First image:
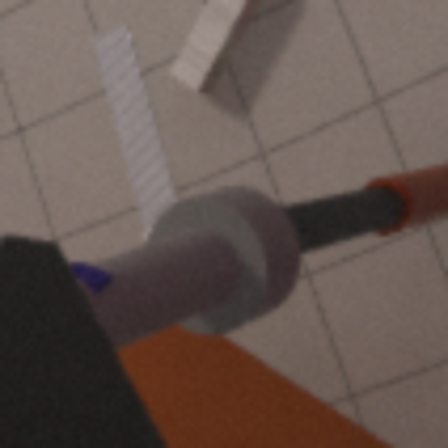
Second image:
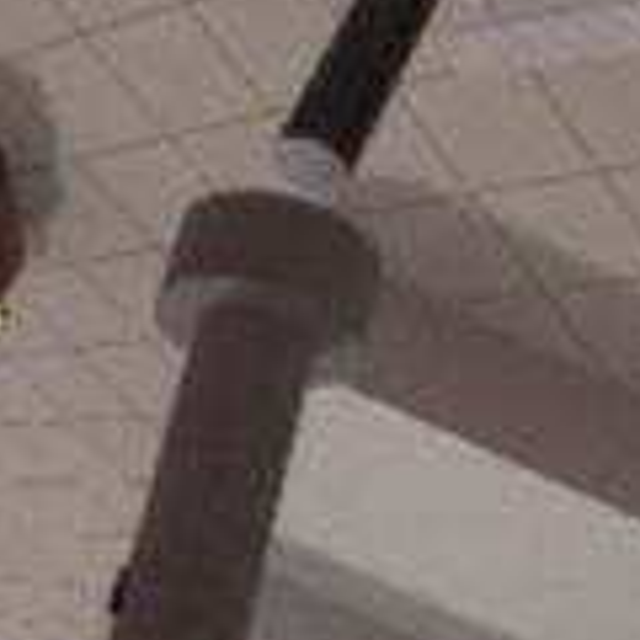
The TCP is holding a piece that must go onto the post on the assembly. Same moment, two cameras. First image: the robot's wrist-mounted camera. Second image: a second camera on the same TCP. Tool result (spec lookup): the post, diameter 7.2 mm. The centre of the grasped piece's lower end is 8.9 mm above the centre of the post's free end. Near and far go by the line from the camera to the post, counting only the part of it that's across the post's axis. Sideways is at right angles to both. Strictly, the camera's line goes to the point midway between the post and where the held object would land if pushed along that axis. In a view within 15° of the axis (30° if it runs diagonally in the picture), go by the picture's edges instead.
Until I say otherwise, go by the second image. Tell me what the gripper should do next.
Tilt the piece's back end 10 degrees left and 2 degrees towards the camera, pivoting on its leading end. Shift the piece 1.0 mm left and 0.5 mm away from the camera. Then push it straight on.
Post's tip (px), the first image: x=269, y=235
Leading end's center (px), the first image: x=240, y=251
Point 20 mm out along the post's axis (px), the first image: x=202, y=251
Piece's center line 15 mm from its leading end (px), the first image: x=172, y=279
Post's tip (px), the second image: x=309, y=167
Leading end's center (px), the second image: x=281, y=248
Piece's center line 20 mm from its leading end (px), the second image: x=221, y=467
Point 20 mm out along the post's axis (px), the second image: x=215, y=351
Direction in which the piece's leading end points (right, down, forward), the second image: [0.14, -0.82, 0.55]
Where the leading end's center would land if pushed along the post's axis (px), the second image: x=321, y=169
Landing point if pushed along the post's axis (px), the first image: x=269, y=244
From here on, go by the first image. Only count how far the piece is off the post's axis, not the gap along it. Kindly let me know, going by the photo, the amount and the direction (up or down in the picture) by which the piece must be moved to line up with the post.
Up, 1.1 mm
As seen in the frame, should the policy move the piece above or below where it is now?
Above
